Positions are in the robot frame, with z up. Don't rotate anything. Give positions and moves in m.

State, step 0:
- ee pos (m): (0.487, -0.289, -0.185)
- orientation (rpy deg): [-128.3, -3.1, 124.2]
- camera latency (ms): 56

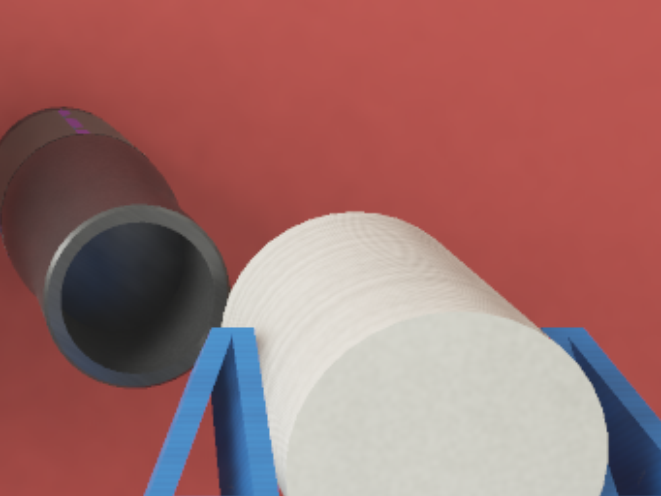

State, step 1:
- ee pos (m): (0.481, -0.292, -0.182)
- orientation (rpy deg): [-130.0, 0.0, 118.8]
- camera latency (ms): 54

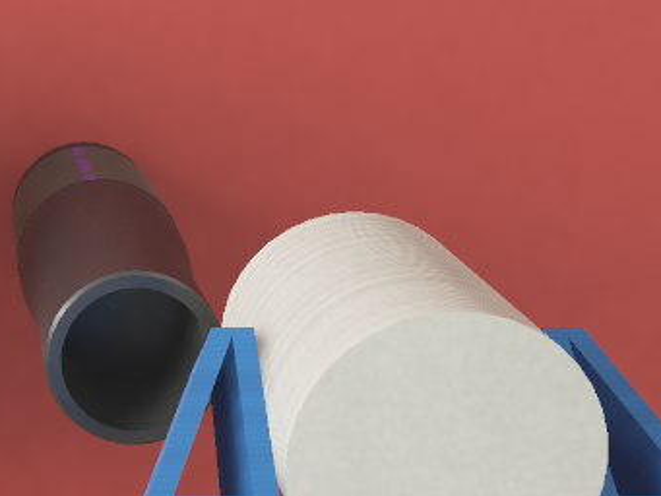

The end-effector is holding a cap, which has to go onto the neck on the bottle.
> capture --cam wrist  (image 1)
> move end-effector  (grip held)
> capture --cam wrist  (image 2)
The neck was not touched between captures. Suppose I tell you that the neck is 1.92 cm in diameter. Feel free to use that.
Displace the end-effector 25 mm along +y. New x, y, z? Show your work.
Now at (0.481, -0.292, -0.182)
Move by (0.000, 0.025, 0.000)
x: 0.481 + 0.000 = 0.481
y: -0.292 + 0.025 = -0.267
z: -0.182 + 0.000 = -0.182
So: (0.481, -0.267, -0.182)
